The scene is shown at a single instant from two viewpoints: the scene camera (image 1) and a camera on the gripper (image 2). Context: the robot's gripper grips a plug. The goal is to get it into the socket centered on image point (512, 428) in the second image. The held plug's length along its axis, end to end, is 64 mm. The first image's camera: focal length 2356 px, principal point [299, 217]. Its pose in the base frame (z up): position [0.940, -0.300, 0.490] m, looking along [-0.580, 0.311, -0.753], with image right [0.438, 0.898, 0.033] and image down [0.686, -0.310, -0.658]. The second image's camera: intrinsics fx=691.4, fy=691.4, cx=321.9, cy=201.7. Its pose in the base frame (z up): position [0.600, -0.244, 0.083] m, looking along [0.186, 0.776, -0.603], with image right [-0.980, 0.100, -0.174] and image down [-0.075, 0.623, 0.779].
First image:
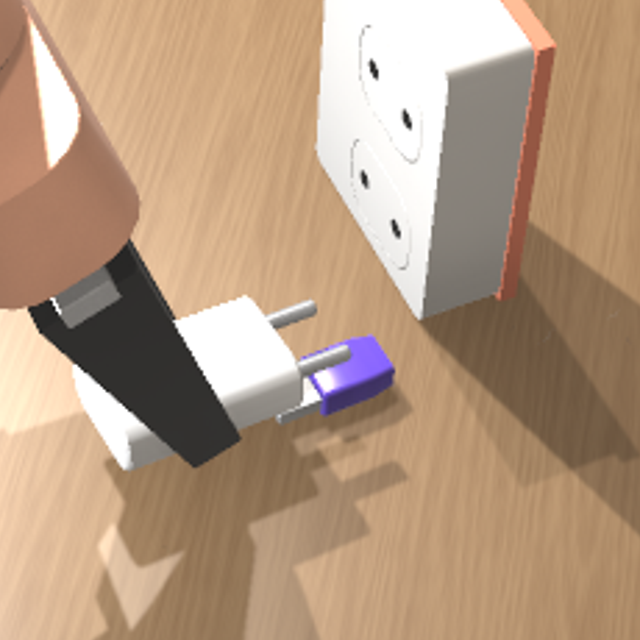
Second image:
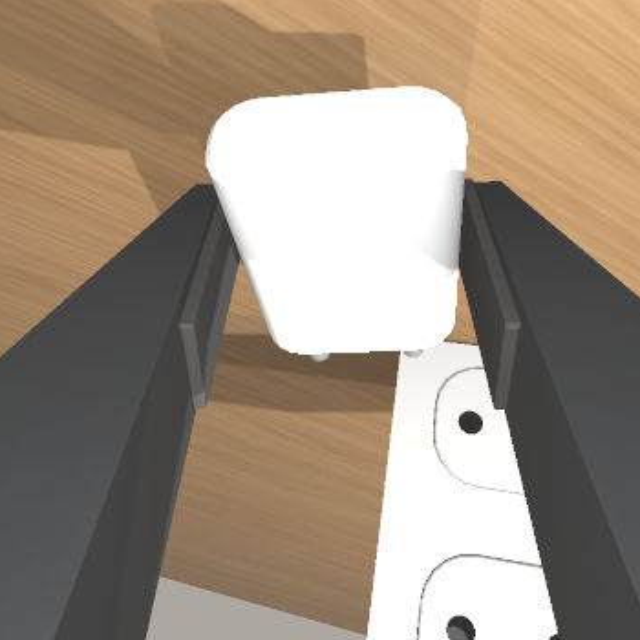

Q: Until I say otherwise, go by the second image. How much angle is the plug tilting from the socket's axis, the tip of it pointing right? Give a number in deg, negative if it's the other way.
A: 2
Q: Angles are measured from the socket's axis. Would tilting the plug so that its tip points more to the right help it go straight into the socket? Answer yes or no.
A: no
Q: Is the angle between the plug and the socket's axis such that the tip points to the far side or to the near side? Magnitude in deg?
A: Far side, 1°
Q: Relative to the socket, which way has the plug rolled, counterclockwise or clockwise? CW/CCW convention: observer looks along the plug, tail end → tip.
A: Counterclockwise
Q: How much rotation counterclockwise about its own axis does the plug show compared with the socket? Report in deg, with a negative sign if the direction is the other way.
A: 9
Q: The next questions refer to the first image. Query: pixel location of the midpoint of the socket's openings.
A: [380, 204]
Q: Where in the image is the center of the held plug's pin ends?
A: [331, 328]
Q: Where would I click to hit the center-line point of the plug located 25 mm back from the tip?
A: [243, 361]
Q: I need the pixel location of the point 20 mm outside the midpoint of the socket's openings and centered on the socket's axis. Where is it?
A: [312, 226]
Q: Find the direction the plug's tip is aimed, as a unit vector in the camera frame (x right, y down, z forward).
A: [0.89, -0.31, 0.33]
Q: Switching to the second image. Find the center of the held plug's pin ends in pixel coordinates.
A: [366, 350]
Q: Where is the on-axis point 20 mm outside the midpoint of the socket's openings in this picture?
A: [526, 393]
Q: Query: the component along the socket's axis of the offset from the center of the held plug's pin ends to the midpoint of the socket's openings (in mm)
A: 30 mm
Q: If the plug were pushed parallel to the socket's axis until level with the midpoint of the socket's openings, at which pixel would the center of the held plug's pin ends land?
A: [369, 407]
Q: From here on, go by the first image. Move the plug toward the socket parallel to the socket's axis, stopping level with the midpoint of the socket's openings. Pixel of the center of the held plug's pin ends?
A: [435, 293]
